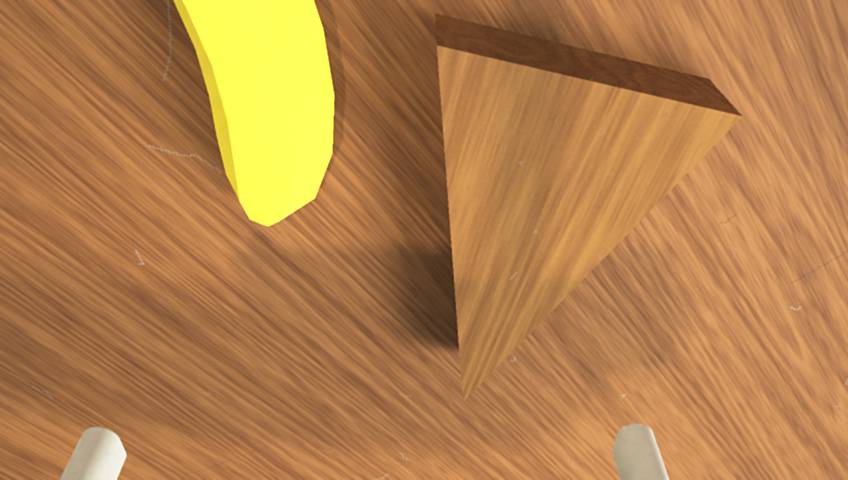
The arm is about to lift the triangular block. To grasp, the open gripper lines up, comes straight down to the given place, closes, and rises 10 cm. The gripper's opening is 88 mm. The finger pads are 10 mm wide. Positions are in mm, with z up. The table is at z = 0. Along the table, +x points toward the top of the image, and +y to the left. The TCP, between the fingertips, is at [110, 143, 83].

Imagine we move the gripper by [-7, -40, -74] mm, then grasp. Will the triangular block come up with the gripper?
No
